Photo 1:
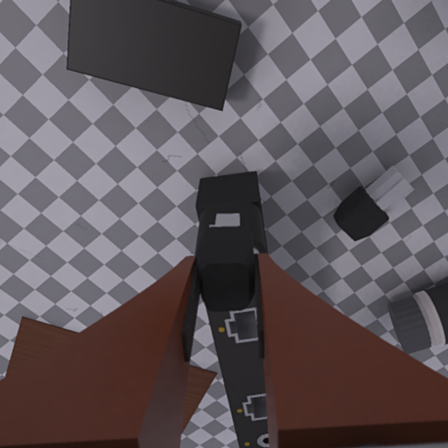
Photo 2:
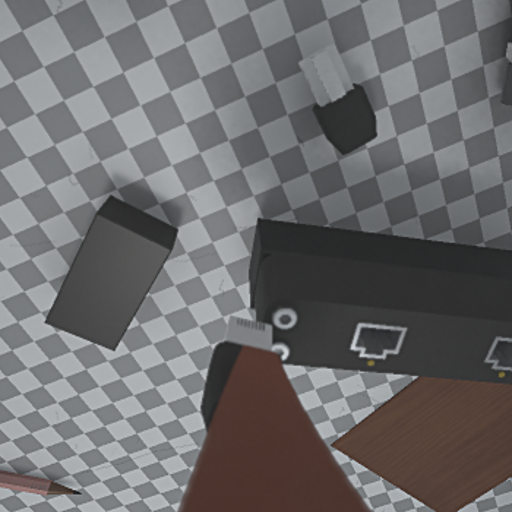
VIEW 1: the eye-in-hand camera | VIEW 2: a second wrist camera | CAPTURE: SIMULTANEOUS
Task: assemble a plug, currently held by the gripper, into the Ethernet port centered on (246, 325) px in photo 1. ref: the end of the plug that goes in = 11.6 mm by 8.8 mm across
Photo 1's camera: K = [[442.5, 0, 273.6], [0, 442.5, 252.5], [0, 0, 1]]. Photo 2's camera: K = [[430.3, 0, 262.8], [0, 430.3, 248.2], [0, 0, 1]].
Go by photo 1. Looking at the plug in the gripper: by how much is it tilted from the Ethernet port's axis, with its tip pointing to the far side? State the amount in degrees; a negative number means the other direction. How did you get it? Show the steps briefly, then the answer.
If it were straight, the plug would be seen about 28° from end-on
It's seen about 24° from end-on
Its rear end leans 28 - 24 = 4° to the near side, so its tip points to the far side
Answer: 4
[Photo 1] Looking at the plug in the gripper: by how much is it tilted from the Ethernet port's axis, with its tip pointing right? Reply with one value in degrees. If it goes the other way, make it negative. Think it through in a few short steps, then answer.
Tip at [229, 231]
30 mm back along its center line: [226, 282]
If it were straight, that would be at [228, 290]
The difference has a component of 1.6 px left
At about 4.24 px/mm, that's 1.6 / 4.24 = 0.4 mm
Its rear end leans asin(0.4 / 30) = 1° that way, so its tip points right
Answer: 1
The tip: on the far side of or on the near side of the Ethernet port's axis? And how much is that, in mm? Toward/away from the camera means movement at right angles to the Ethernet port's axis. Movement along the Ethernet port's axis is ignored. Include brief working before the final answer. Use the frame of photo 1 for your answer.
Photo 1: tip at [229, 231], Ethernet port at [246, 325]
Photo 2: tip at [248, 329], Ethernet port at [378, 338]
Let g be the gap along the axis, d the offset away from photo 1's camera, and s the offset to the right in photo 1
s ≈ -4.9 mm
In photo 1 it looks -27.7 mm out along the axis: 0.64 g + 0.77 d + 0.02 s = -27.7
In photo 2 it looks -30.7 mm across the axis (right is positive): 0.73 d + 0.68 s = -30.7
Solving: g = 2.0 mm, d = -37.5 mm
Answer: 37.5 mm to the near side
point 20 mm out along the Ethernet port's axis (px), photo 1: [248, 368]
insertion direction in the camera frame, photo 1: [-0.08, -0.51, 0.86]
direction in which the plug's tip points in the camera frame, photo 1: [-0.07, -0.44, 0.89]
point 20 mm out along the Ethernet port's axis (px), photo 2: [402, 389]
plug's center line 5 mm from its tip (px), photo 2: [247, 340]
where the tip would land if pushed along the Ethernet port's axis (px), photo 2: [248, 325]
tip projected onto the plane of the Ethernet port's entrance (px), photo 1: [229, 229]
